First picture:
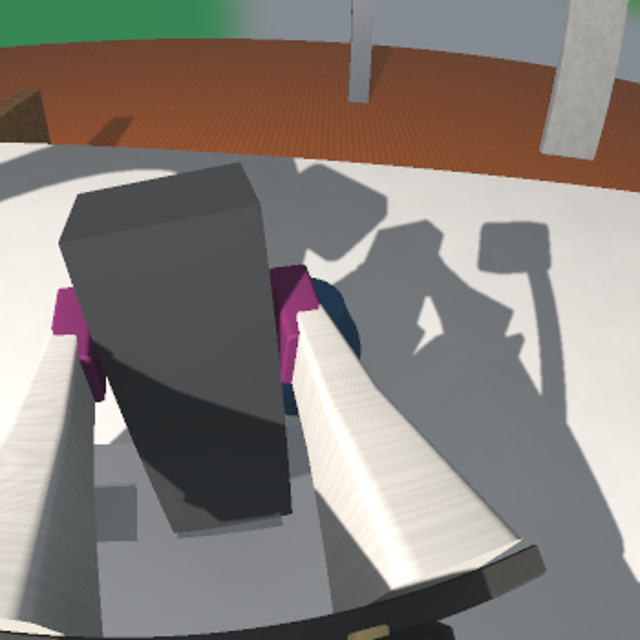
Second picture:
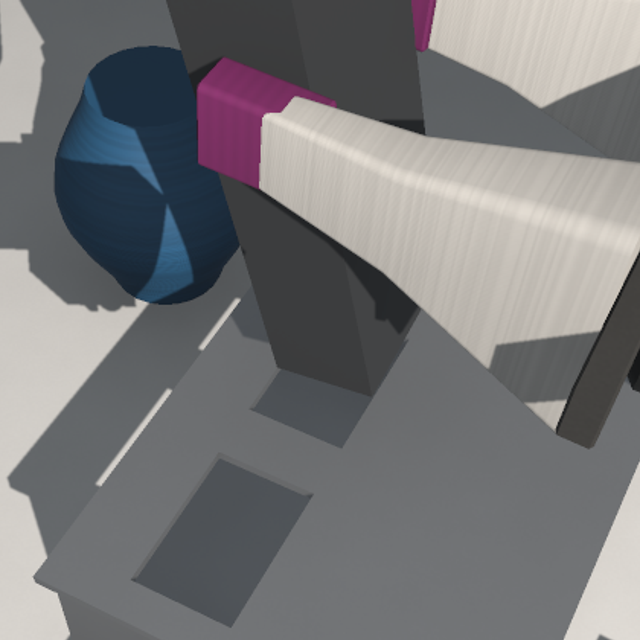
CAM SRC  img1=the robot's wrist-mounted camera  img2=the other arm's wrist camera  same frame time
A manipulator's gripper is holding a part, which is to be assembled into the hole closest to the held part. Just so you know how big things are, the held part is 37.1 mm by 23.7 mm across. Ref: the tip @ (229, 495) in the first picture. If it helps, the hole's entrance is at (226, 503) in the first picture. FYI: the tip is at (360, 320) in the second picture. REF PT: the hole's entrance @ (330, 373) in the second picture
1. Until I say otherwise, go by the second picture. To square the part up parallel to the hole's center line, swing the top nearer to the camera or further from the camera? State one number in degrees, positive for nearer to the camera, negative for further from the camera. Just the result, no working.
-2
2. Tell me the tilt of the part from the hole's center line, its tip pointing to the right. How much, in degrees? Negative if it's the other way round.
10
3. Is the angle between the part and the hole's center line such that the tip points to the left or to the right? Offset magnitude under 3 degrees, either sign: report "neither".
Right
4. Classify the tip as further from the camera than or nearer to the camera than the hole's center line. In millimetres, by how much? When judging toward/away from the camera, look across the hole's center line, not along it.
Nearer, 2.6 mm
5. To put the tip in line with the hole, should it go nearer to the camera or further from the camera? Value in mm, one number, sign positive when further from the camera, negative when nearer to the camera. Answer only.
2.6
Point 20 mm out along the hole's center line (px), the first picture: (226, 481)
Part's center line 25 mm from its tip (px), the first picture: (218, 452)
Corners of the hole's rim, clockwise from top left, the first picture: (173, 480), (272, 468), (283, 525), (177, 538)
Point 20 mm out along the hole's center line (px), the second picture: (333, 318)
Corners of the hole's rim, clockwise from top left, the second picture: (321, 304), (409, 339), (341, 448), (248, 409)
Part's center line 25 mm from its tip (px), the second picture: (344, 244)
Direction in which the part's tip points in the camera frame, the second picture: [0.15, 0.56, 0.81]
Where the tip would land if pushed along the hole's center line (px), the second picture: (354, 383)
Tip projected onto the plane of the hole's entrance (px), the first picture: (229, 519)
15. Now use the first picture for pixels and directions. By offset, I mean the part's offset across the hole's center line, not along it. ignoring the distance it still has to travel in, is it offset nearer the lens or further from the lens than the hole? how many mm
nearer the lens, 6.5 mm
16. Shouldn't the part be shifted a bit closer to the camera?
No
